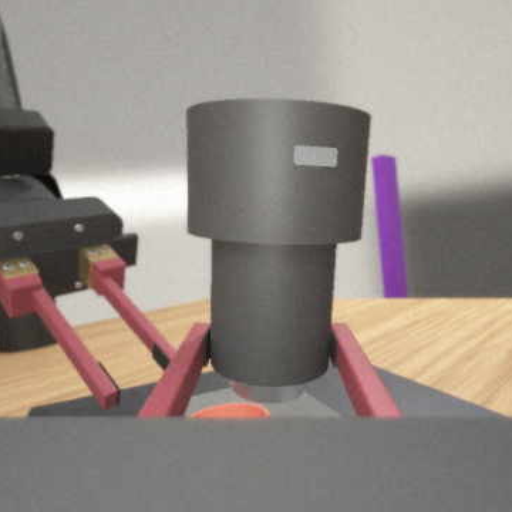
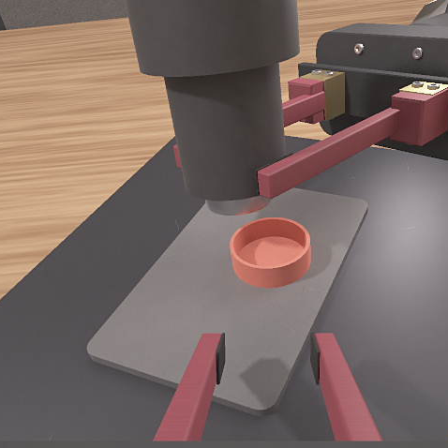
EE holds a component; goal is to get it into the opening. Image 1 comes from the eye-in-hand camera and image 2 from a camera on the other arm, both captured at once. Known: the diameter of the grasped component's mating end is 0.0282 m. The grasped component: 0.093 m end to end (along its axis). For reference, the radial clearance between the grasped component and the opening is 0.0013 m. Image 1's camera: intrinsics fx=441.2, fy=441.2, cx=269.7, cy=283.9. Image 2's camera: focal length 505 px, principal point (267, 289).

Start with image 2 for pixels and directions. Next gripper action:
Swing the component's tail end 11° towards the camera, pivoting on its bottom. Move the component 0.0106 m right and 0.0144 m towards the camera. Then push it straight in.
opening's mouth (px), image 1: (224, 419)
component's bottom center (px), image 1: (268, 385)
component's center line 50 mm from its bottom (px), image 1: (273, 249)
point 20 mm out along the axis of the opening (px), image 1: (217, 367)
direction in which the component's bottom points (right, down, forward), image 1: [-0.04, 0.98, 0.22]
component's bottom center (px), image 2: (239, 201)
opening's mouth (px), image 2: (269, 241)
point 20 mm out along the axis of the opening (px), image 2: (265, 201)
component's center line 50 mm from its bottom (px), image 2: (222, 75)
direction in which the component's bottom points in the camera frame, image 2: [0.10, 0.83, 0.54]
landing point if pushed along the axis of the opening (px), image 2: (242, 223)
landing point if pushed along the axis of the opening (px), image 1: (272, 416)
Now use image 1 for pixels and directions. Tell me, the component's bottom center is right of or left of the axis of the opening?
right
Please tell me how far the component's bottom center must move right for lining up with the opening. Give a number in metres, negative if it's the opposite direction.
-0.0176
